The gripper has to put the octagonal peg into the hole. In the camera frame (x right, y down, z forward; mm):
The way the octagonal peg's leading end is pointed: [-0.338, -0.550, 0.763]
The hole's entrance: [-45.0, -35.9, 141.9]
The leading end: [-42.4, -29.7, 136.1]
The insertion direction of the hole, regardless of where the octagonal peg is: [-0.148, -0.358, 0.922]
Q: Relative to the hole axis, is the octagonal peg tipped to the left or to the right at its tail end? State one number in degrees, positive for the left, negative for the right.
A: -11.5

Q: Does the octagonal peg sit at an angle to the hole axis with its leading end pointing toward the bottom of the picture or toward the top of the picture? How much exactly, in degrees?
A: Up, 13.7 deg

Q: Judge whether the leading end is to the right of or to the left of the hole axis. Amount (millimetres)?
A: Right, 1.4 mm

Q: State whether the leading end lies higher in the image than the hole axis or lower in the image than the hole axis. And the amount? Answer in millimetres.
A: Lower, 3.6 mm
